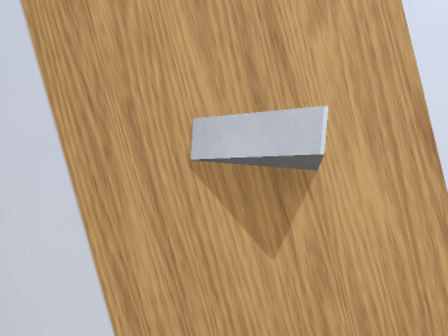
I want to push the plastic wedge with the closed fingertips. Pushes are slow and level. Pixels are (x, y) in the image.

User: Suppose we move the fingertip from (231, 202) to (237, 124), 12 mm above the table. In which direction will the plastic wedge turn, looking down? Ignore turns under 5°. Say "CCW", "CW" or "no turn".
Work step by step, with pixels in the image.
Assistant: In the image, it goes mostly up.
The center of mass is at (274, 140).
The push's line passes left of the center of mass.
Pushing up, left of the center of mass, turns it clockwise.
Answer: CW
